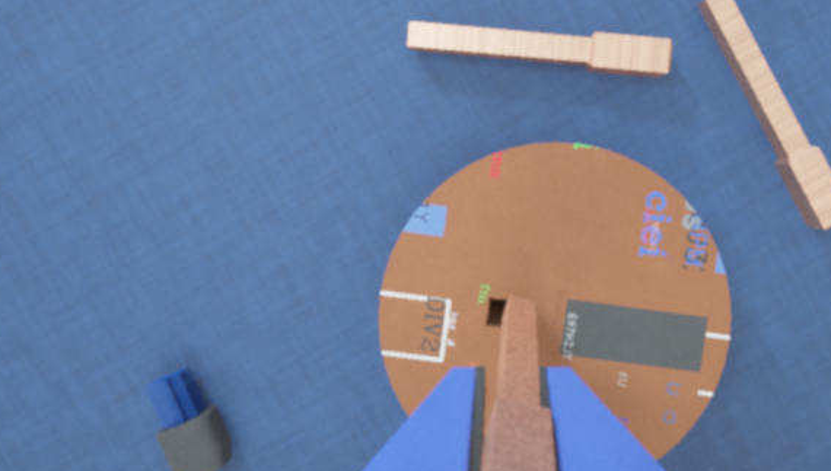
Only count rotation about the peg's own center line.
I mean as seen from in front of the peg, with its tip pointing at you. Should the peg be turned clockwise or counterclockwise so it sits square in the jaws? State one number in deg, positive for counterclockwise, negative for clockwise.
-15

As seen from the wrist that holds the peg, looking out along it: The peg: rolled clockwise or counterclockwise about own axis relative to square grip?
clockwise

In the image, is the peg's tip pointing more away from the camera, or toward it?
away
